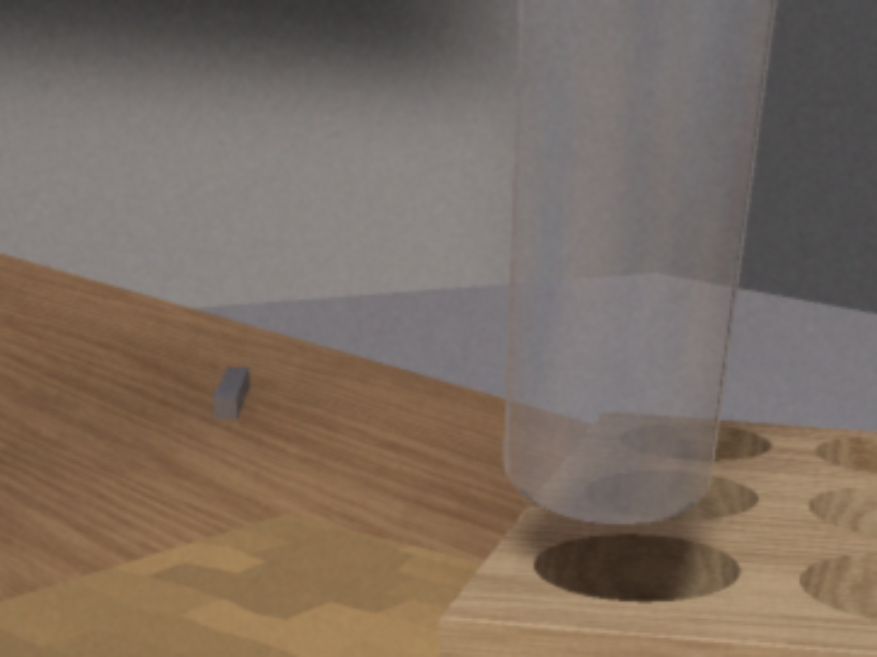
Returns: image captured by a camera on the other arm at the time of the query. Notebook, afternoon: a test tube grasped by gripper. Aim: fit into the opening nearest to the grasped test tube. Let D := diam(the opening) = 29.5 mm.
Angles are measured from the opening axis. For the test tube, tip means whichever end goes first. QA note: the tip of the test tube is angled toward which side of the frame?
Left
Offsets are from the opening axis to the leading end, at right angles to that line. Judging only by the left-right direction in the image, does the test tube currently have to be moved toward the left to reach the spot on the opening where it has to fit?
No
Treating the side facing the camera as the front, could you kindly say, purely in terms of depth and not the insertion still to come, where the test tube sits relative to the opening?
In front of it
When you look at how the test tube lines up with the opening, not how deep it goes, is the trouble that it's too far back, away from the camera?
No
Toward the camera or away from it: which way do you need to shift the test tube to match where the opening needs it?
Away
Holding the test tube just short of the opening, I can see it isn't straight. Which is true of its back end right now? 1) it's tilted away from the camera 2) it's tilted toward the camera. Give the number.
2
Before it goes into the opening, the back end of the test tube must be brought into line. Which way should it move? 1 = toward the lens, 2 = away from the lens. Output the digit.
2
